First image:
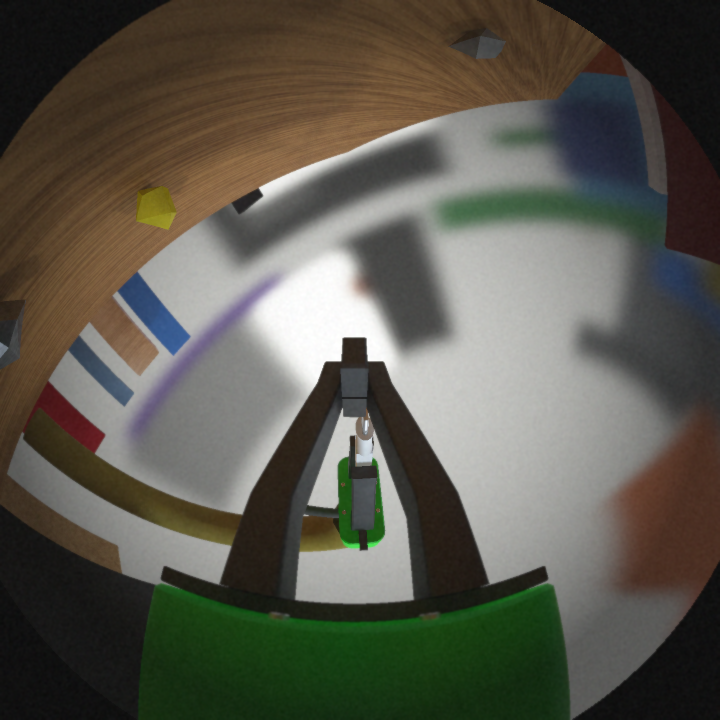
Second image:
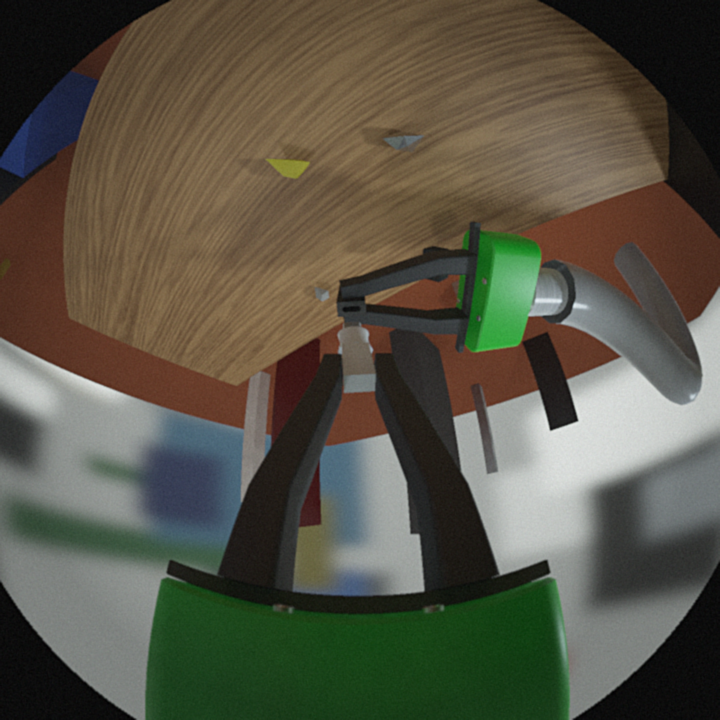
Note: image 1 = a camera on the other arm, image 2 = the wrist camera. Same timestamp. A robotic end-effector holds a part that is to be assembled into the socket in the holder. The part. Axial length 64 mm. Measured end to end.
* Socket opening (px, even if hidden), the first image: (354, 401)
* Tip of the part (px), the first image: (365, 412)
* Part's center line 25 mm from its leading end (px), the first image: (364, 436)
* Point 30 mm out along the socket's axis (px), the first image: (354, 429)
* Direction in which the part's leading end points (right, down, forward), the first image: [0.00, -0.76, -0.65]
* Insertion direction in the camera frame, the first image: [0.00, -0.70, -0.71]
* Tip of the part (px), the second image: (351, 323)
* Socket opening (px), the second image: (351, 309)
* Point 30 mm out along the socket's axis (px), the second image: (350, 328)
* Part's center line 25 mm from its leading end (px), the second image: (354, 342)
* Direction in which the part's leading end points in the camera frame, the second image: [-0.07, -0.61, 0.79]
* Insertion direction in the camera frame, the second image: [0.01, -0.62, 0.79]
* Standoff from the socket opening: 11.0 mm
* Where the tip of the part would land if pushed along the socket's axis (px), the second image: (351, 317)
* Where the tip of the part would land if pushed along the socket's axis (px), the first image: (366, 401)
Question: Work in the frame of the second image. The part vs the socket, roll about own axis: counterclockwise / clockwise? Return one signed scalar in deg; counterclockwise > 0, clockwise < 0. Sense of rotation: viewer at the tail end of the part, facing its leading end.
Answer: -3
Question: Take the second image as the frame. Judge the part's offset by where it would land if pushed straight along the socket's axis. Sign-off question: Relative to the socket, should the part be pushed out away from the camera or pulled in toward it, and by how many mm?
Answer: In toward the camera, 6.5 mm
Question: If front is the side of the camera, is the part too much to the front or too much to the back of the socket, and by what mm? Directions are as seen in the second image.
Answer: Too much to the back, 6.5 mm.
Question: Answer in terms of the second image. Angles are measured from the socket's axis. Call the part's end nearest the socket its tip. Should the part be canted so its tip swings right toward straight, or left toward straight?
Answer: Right
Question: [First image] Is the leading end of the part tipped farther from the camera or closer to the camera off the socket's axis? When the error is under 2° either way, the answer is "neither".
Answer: Farther
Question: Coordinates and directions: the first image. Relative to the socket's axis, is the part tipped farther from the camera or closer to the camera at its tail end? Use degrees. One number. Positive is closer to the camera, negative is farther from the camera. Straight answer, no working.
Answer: 5
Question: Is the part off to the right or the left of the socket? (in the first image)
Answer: It's off to the right.
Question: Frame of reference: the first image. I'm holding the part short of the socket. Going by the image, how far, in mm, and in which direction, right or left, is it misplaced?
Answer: 6.5 mm, right
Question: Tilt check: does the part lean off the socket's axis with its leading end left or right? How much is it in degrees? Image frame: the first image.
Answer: 0°
